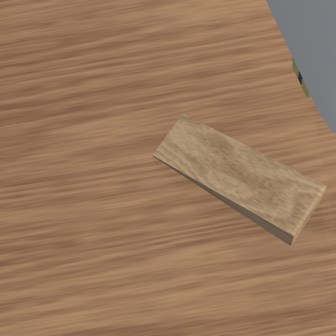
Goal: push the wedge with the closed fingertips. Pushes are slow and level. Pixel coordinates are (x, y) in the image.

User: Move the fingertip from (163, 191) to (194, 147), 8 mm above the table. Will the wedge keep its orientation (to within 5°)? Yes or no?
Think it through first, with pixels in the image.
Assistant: In the image, it goes mostly up.
The center of mass is at (254, 186).
The push's line passes left of the center of mass.
Pushing up, left of the center of mass, turns it clockwise.
Answer: No
